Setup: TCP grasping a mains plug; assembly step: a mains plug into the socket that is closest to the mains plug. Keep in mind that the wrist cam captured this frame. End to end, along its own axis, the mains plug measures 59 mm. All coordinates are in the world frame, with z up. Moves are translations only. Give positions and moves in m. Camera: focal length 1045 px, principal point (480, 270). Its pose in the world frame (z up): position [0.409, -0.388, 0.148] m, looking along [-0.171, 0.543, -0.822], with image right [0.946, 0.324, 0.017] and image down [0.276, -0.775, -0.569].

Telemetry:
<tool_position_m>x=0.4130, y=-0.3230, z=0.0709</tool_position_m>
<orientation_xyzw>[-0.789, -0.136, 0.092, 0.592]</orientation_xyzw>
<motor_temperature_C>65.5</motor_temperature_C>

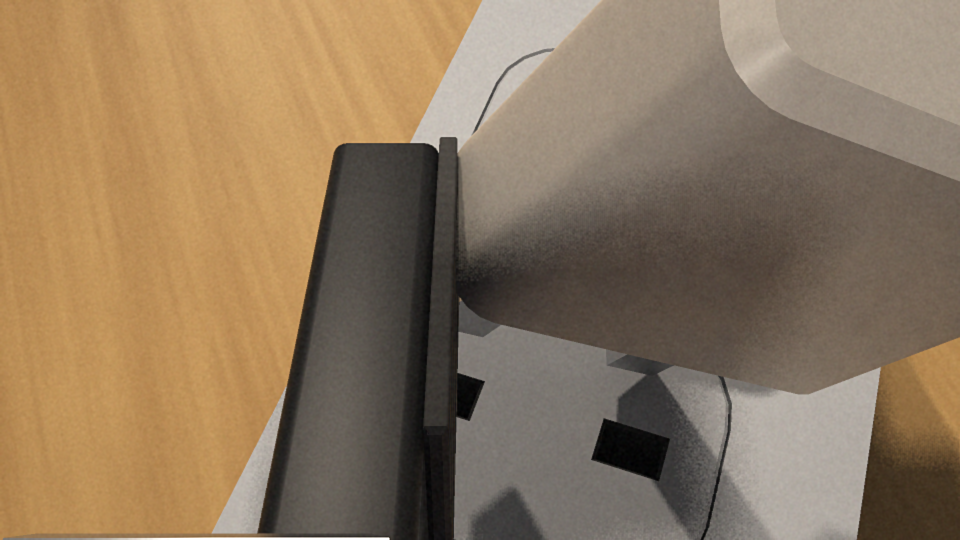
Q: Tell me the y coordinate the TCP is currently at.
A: -0.3230 m
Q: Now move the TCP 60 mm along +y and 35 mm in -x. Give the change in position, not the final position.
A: x=-0.0350, y=0.0600, z=0.0000
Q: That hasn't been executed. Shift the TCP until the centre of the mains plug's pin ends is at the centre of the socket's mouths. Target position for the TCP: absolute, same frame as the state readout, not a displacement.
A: x=0.4146, y=-0.3294, z=0.0635
